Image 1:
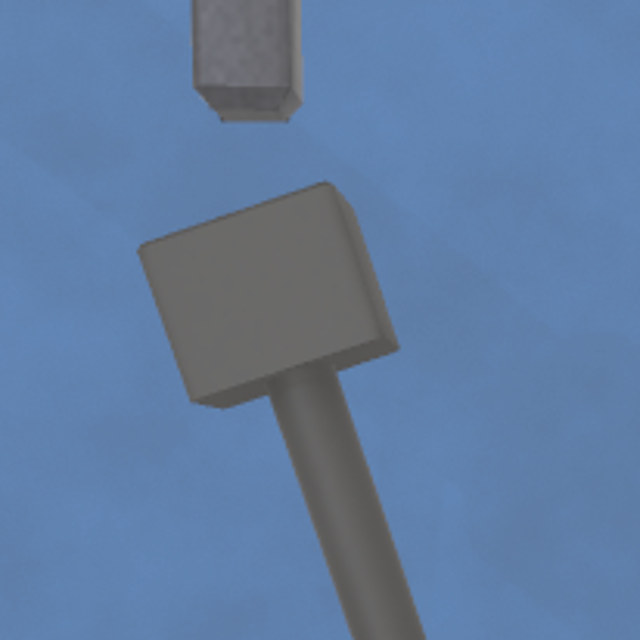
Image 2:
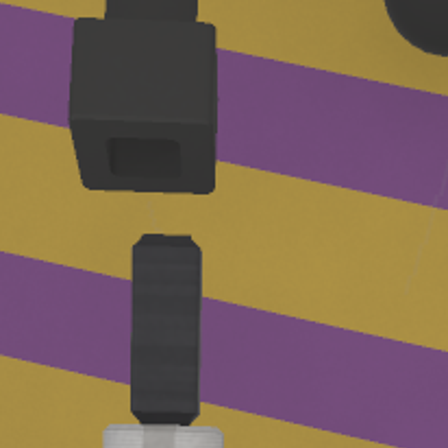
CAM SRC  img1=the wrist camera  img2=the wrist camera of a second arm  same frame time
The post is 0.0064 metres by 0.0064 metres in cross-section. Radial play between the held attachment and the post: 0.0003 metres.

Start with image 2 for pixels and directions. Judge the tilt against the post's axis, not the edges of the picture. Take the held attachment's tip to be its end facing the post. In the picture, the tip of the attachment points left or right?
left

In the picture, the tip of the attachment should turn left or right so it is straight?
right

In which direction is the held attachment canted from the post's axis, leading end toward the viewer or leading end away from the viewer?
Toward

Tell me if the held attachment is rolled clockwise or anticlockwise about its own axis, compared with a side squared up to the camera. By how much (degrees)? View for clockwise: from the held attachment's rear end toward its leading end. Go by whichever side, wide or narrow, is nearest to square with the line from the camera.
Clockwise, 5°

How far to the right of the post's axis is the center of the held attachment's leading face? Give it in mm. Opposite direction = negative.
-2

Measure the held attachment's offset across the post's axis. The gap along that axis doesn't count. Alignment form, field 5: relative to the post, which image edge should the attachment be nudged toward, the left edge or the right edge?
Right edge
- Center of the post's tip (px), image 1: [249, 116]
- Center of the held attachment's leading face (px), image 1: [248, 225]
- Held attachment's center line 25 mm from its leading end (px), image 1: [373, 590]
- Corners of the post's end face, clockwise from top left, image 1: [208, 109], [278, 109], [288, 122], [221, 122]
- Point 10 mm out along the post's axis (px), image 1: [253, 273]
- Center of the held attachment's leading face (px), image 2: [144, 158]
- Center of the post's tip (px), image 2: [168, 237]
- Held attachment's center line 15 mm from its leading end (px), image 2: [151, 16]
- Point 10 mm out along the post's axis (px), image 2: [169, 128]
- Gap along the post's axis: 7 mm
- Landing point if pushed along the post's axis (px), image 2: [143, 237]
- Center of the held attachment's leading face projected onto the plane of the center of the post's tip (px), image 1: [245, 109]
